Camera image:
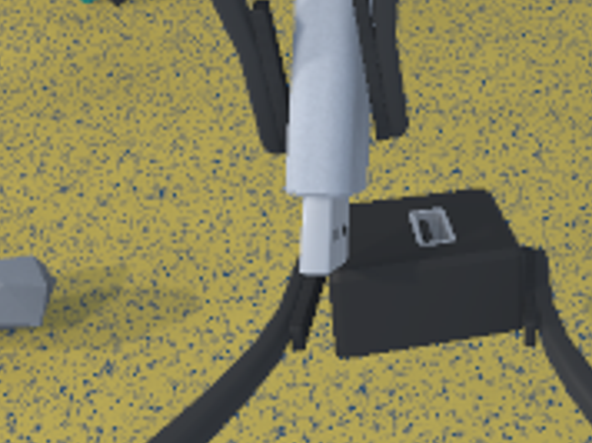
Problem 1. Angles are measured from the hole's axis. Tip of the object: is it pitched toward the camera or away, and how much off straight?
Toward, 19°
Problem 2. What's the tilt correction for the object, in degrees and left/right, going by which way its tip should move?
7° right
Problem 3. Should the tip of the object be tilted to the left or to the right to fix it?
The tip should be tilted to the right.
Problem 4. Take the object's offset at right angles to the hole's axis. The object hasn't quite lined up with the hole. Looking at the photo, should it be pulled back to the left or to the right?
It should be pulled back to the right.
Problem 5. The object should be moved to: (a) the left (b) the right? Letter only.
b
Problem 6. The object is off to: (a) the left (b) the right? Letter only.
a
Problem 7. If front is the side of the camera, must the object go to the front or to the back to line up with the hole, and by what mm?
To the back, 18 mm.
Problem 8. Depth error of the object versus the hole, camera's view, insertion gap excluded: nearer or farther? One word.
nearer
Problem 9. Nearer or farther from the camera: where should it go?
farther
